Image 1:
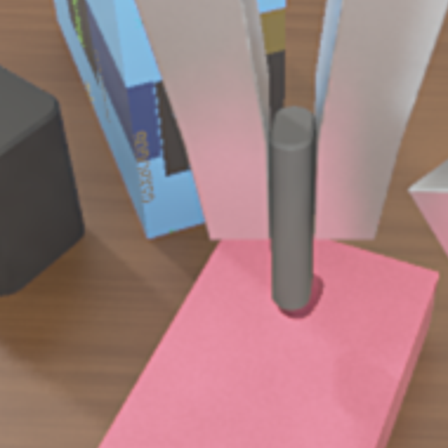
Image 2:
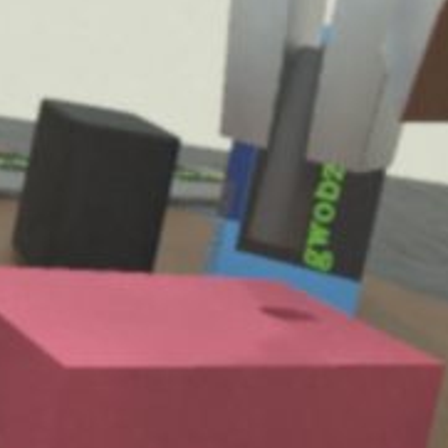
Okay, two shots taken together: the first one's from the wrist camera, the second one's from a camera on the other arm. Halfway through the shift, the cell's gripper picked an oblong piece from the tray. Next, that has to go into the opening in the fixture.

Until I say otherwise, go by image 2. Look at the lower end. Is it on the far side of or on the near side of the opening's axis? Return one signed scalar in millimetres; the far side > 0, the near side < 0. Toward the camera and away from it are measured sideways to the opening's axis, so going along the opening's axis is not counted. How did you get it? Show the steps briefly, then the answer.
Image 2: lower end at (273, 246), opening at (289, 313)
Image 1: lower end at (292, 288), opening at (301, 293)
Let g be the gap along the axis, d the offset away from image 2's camera, and s the offset to the right in image 2
s ≈ -4.5 mm
In image 2 it looks 9.1 mm out along the axis: 0.97 g + 0.24 d = 9.1
In image 1 it looks 0.8 mm out along the axis: 0.61 g + 0.71 d + 0.35 s = 0.8
Solving: g = 10.9 mm, d = -6.0 mm
So: -6.0

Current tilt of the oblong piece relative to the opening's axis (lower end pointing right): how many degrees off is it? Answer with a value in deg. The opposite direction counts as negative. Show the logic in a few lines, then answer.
Lower end at (273, 246)
20 mm back along its center line: (307, 119)
If it were straight, that would be at (302, 118)
The difference has a component of 5.4 px right
At about 6.76 px/mm, that's 5.4 / 6.76 = 0.8 mm
Its upper end leans asin(0.8 / 20) = 2° that way, so its lower end points left
So: -2

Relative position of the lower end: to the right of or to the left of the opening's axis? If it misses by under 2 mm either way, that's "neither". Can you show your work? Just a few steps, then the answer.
Lower end at (273, 246), opening at (289, 313)
Gap along the axis ≈ 10.8 mm
Pushed straight in, it lands at (258, 315)
Its miss has a component of 29.8 px left
Scale that way ≈ 6.66 px/mm
Offset = 29.8 / 6.66 = 4.5 mm
So: left

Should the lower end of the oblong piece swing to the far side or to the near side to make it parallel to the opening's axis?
far side

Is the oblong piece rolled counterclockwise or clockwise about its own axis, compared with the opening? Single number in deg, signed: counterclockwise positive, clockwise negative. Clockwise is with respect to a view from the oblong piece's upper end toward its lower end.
15

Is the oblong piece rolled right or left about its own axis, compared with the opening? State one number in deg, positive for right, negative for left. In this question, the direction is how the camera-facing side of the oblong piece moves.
15
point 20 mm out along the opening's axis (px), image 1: (303, 212)
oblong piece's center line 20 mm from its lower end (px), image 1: (292, 186)
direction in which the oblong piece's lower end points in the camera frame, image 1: [0.00, 0.79, 0.62]
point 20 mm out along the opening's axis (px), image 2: (316, 189)
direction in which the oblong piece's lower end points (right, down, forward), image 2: [-0.27, 0.96, -0.06]
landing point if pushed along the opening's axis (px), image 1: (291, 330)
